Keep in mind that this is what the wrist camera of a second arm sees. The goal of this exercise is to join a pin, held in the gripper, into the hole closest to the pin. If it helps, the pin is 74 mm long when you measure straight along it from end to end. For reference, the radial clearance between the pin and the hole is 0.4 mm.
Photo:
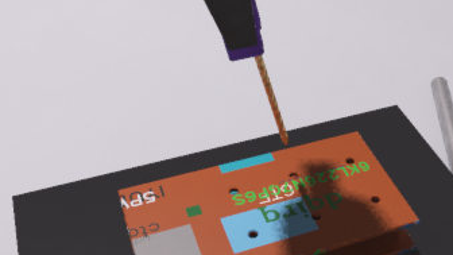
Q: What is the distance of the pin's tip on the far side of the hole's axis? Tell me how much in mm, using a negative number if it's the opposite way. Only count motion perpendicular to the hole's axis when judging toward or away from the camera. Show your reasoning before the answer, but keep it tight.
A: Tip at (287, 145), hole at (293, 175)
Gap along the axis ≈ 15.7 mm
Pushed straight in, it lands at (288, 175)
Its miss has a component of 0.4 px toward the camera
Scale that way ≈ 1.67 px/mm
Offset = 0.4 / 1.67 = 0.2 mm
So: -0.2
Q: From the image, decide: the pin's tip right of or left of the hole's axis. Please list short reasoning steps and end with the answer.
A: Tip at (287, 145), hole at (293, 175)
Gap along the axis ≈ 15.7 mm
Pushed straight in, it lands at (288, 175)
Its miss has a component of 5.5 px left
Scale that way ≈ 2.51 px/mm
Offset = 5.5 / 2.51 = 2.2 mm
So: Left
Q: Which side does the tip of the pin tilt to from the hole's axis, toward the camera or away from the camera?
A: Away
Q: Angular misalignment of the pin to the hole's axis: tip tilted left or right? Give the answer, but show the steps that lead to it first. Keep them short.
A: Tip at (287, 145)
30 mm back along its center line: (270, 94)
If it were straight, that would be at (284, 81)
The difference has a component of 14.8 px left
At about 2.83 px/mm, that's 14.8 / 2.83 = 5.2 mm
Its tail end leans asin(5.2 / 30) = 10° that way, so its tip points right
So: Right
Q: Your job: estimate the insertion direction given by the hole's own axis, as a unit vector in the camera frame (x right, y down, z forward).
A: [-0.03, 0.77, 0.64]
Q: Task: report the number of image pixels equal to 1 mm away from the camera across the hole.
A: 1.7
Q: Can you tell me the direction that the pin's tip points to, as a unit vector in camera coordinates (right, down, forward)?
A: [0.12, 0.60, 0.79]
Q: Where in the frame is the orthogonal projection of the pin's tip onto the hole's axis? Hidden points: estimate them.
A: (292, 145)
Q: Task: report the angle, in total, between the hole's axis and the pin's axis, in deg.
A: 16 deg
